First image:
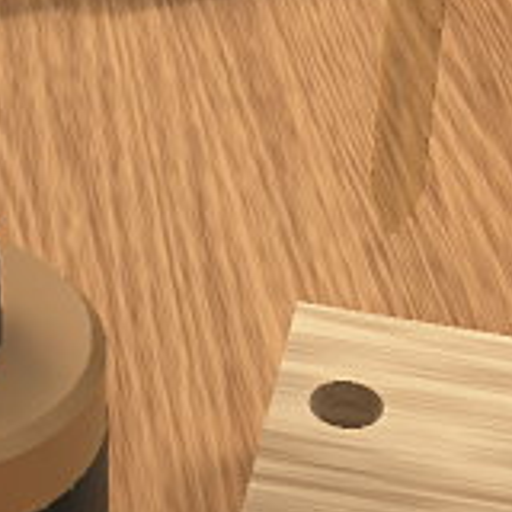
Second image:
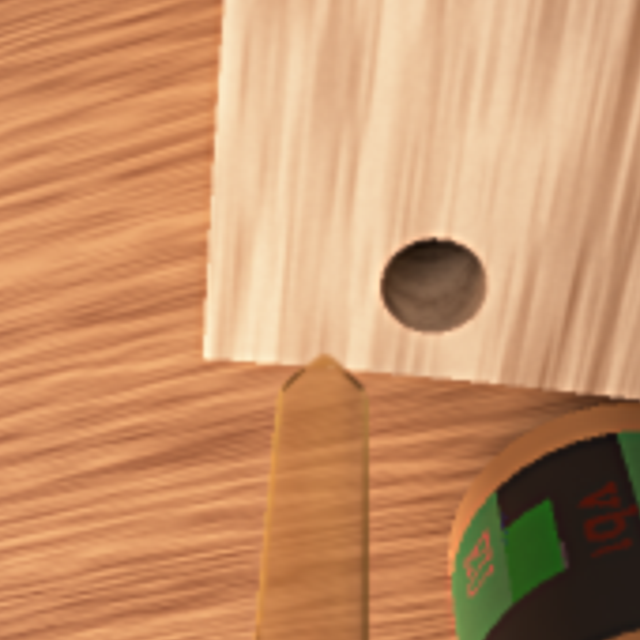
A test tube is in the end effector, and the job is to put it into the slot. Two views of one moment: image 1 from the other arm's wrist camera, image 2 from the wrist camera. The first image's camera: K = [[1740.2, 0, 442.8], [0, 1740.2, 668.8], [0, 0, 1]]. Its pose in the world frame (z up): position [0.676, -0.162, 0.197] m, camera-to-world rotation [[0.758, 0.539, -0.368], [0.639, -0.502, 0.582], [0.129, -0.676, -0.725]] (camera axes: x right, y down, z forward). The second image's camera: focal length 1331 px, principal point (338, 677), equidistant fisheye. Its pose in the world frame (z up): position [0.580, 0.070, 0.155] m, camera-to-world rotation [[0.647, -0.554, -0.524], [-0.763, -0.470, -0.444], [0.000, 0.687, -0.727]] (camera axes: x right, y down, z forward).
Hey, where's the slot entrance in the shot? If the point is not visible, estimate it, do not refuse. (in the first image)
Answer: (346, 404)
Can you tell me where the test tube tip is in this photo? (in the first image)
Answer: (392, 230)
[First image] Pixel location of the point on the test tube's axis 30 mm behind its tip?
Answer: (410, 52)
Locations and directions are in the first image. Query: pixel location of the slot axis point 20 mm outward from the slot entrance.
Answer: (357, 303)
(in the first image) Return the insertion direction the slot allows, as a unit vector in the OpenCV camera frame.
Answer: [-0.13, 0.68, 0.73]
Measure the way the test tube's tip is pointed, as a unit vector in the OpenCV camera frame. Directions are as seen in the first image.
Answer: [-0.11, 0.69, 0.72]
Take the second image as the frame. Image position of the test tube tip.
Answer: (324, 363)
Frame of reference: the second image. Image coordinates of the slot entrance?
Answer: (434, 286)
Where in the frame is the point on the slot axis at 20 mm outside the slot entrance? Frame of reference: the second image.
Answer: (445, 372)
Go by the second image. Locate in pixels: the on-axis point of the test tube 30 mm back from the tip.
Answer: (315, 557)
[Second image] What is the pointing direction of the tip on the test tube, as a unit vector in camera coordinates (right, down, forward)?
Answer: [0.02, -0.70, 0.72]
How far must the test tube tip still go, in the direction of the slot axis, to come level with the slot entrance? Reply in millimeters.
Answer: 26.0 mm
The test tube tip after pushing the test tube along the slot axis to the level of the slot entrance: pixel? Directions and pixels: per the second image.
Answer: (326, 250)
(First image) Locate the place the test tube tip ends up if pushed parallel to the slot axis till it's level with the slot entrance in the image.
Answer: (375, 361)
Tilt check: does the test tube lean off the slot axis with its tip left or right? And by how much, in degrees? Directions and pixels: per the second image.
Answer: right, 1.0 degrees
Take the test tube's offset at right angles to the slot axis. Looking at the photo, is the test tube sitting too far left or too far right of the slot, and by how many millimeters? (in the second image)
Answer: Too far left, 12.0 mm
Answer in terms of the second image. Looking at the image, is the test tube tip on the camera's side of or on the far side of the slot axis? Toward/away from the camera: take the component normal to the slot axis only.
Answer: camera's side
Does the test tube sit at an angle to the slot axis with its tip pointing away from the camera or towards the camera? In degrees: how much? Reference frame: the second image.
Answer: towards, 0.9 degrees
